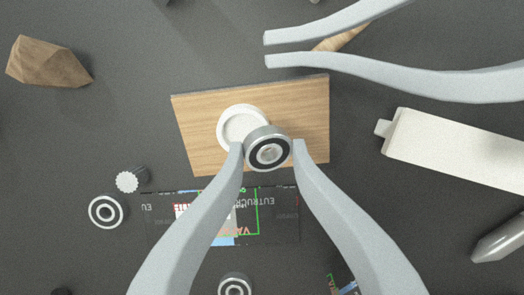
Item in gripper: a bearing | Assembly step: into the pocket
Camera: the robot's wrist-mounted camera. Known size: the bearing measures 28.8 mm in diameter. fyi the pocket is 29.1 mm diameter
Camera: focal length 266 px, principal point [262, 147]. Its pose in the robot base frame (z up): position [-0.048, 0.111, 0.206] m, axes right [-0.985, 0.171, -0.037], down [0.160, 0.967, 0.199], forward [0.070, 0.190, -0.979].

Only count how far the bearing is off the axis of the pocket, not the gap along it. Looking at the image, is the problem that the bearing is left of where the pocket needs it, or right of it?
It's right of it.
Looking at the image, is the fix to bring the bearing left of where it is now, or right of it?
The fix is to bring it left.
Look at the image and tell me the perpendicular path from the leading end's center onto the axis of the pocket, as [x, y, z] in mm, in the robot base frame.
[15.6, 3.2, -1.3]
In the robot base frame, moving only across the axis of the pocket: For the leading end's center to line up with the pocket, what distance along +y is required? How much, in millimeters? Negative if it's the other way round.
3.2
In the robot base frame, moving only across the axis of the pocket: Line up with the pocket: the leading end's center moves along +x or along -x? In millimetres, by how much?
15.6 mm +x
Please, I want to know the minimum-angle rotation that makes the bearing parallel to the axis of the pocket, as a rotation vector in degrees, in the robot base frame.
[16, 13, -4]
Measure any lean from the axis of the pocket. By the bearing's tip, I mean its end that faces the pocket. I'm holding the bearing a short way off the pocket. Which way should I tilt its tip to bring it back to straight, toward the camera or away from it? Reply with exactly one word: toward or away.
away
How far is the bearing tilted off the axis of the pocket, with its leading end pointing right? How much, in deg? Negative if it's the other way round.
-17
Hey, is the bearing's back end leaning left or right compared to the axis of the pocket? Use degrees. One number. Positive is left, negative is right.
-17
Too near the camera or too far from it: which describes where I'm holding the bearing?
Too near the camera.
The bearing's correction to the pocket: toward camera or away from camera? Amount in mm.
Away from camera, 7.1 mm.
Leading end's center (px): [265, 144]
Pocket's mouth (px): [243, 134]
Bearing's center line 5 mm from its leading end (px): [267, 150]
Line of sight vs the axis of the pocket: 27°
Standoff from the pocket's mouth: 26.2 mm
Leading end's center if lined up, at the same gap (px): [240, 153]
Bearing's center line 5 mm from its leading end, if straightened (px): [265, 148]
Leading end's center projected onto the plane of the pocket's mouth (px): [264, 125]
